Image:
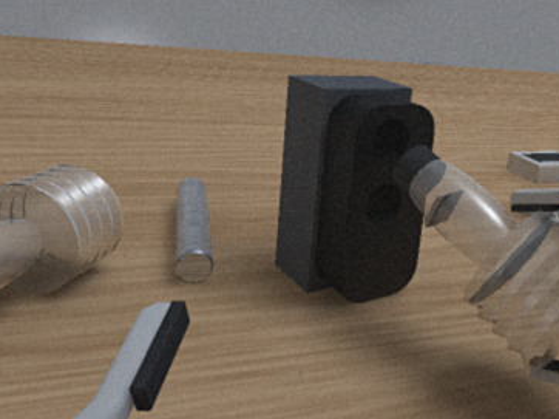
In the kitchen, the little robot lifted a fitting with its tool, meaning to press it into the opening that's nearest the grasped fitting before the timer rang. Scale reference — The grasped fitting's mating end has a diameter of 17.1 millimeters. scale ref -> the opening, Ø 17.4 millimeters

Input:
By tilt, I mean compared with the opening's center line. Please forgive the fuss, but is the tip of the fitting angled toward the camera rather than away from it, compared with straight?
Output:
Yes
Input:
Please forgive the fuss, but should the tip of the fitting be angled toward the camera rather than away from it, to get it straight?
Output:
No
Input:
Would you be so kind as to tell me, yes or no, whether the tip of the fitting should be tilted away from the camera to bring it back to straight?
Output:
Yes
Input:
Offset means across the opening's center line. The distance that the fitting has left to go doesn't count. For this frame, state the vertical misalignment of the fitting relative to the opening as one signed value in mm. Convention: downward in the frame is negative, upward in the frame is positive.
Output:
-4.8 mm
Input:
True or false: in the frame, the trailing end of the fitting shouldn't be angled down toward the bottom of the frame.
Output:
True
